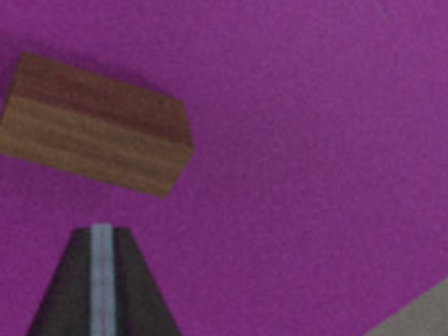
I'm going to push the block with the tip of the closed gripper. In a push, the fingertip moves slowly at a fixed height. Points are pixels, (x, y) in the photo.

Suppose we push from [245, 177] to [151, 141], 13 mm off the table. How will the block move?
It slides along with almost no turn.
